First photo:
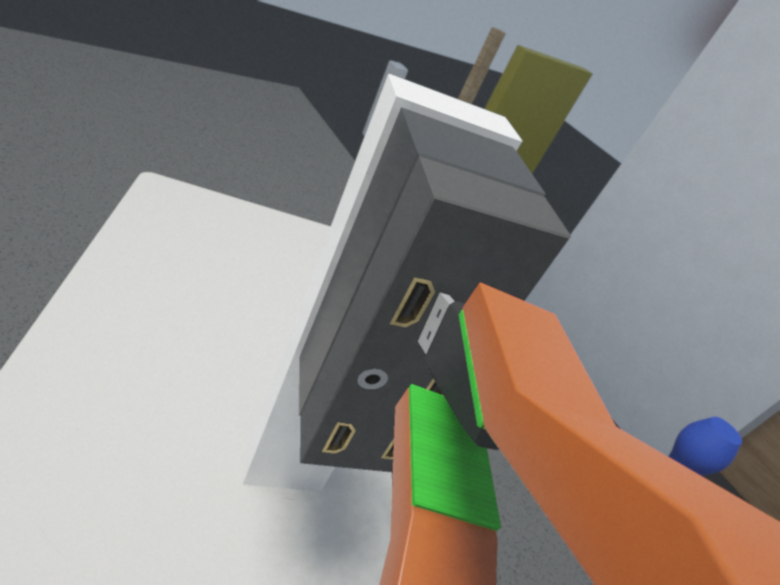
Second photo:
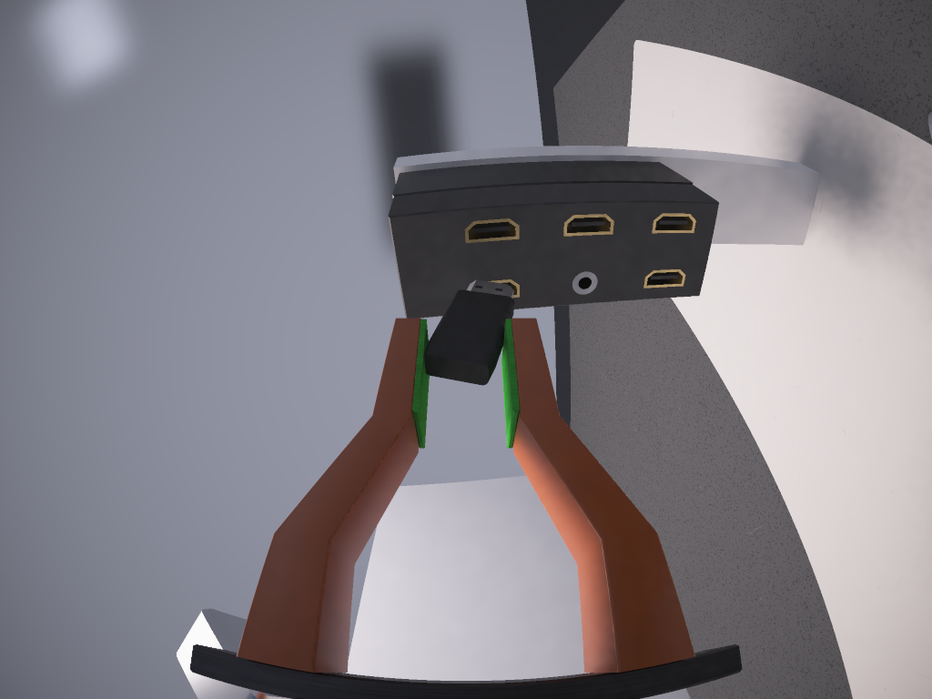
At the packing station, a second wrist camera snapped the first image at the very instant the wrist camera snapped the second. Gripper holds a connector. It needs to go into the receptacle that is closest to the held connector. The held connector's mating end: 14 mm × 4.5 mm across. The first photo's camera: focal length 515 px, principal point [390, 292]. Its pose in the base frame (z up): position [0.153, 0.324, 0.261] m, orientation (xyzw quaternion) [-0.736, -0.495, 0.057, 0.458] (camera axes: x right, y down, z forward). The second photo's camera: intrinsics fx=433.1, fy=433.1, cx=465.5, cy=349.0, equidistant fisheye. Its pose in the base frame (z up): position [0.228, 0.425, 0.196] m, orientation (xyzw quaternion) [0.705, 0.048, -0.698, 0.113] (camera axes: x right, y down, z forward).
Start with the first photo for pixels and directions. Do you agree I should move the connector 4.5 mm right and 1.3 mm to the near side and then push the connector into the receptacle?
Not yet. That move goes the wrong way. Tilt the connector's back end 11° left and 15° to the far side, pivoting on its tip. Turn it 4° counterclockwise, as seen from its back end. Move the connector 4.5 mm left and 1.3 mm to the near side. Then push it straight in.
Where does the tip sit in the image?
[436, 319]
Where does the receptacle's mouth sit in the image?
[414, 304]
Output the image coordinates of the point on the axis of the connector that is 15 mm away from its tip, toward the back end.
[457, 347]
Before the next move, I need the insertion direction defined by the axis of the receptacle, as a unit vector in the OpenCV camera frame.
[-0.12, -0.65, 0.75]
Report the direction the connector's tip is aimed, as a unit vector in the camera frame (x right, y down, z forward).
[-0.24, -0.38, 0.89]
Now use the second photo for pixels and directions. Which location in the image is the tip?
[491, 287]
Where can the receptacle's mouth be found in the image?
[494, 290]
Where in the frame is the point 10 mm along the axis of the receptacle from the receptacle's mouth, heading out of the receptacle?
[498, 306]
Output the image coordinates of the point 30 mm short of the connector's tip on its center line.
[466, 345]
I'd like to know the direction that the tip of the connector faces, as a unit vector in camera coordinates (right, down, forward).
[0.27, -0.61, 0.75]
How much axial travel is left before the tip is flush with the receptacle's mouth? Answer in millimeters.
5.9 mm
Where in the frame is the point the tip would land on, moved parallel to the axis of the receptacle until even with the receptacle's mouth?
[489, 278]
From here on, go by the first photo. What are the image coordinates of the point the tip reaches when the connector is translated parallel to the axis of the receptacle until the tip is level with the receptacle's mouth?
[431, 303]
